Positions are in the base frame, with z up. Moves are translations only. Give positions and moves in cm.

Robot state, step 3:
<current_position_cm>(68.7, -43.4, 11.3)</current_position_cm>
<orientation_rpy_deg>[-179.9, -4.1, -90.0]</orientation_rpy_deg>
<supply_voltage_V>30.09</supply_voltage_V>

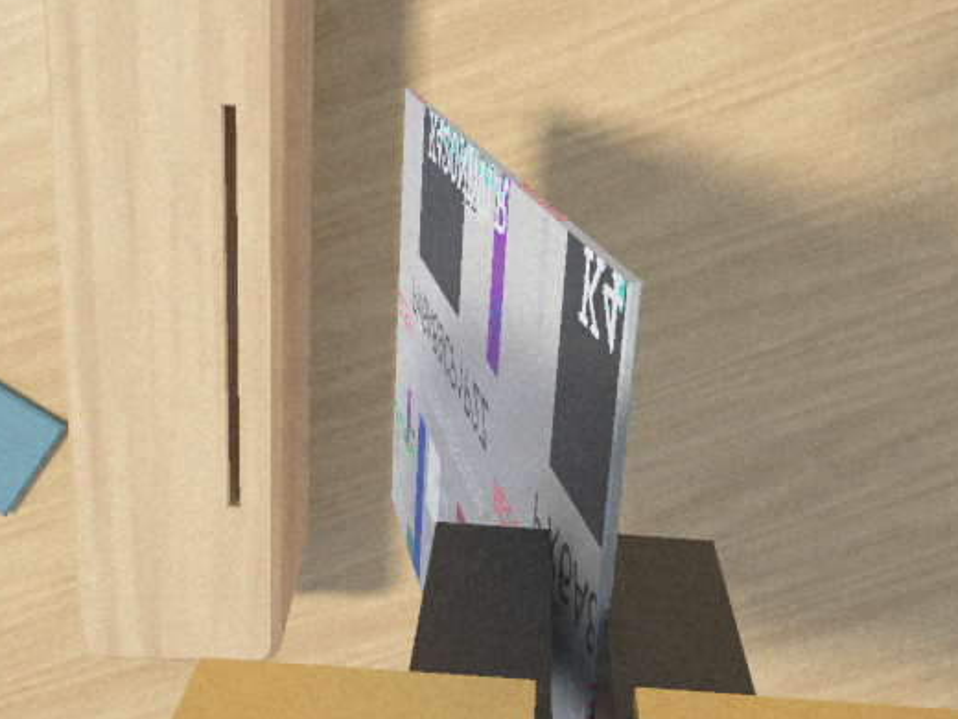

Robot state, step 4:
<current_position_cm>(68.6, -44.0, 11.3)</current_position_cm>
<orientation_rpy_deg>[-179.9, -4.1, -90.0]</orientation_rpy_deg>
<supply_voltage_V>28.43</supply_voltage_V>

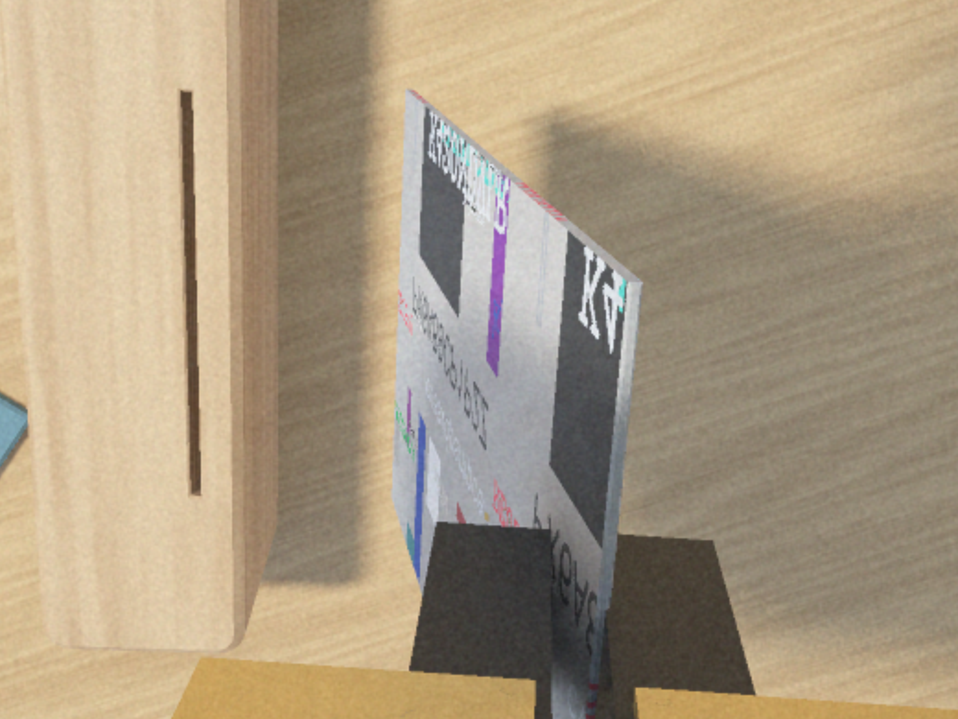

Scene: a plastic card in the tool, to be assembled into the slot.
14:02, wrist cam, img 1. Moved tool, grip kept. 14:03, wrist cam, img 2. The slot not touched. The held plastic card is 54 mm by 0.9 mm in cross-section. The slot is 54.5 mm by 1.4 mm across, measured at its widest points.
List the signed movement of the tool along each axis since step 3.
(-0.1, -0.6, 0.0)
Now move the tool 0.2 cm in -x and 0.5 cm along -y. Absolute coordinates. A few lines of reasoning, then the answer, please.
Now at (68.6, -44.0, 11.3)
Move by (-0.2, -0.5, 0.0)
x: 68.6 - 0.2 = 68.4
y: -44.0 - 0.5 = -44.5
z: 11.3 + 0.0 = 11.3
Final answer: (68.4, -44.5, 11.3)
